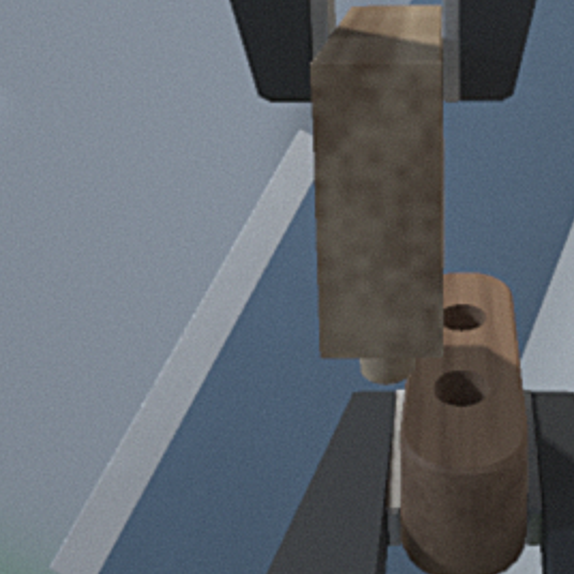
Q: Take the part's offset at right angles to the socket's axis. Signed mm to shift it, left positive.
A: -10.2 mm

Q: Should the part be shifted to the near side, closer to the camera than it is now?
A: No
